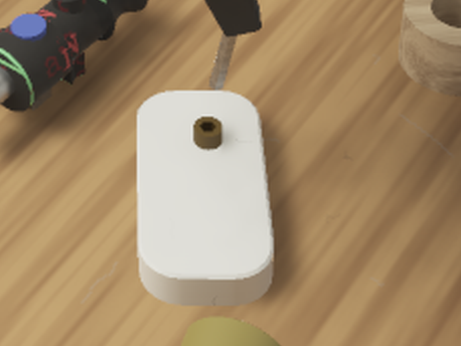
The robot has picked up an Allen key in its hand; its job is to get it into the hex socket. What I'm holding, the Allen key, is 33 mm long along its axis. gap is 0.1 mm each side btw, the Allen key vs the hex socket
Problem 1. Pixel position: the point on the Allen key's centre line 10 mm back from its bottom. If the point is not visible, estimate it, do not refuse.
[225, 51]
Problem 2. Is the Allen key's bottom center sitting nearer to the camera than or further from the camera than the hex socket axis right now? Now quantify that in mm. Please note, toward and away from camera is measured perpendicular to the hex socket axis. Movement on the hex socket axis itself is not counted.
nearer, 0.8 mm
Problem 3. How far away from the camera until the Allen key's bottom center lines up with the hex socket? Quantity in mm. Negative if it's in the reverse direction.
0.8
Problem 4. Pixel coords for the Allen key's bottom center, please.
[215, 85]
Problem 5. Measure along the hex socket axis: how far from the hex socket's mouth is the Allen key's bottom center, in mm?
12.1 mm
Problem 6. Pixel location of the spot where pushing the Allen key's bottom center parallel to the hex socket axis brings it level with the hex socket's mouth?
[215, 129]
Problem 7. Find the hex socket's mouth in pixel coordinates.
[208, 126]
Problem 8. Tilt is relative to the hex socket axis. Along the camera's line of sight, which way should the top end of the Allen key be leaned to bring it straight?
Away from the camera
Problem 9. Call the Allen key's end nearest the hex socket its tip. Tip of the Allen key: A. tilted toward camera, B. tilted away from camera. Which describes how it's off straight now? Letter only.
B
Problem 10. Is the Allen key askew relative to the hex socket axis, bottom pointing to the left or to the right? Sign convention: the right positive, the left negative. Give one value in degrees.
-10
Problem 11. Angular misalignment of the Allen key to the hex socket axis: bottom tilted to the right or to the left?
left
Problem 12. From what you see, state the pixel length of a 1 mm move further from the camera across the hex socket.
3.6
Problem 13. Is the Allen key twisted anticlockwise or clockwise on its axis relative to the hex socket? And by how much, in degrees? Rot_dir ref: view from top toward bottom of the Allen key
Can't tell exactly from this view: probably between 3° anticlockwise and 45° anticlockwise. I'd look again from closer, or from another side.
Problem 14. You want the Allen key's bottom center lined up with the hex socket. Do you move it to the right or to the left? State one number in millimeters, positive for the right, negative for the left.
-1.5
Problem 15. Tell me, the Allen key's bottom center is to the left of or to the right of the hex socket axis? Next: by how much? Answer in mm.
right, 1.5 mm
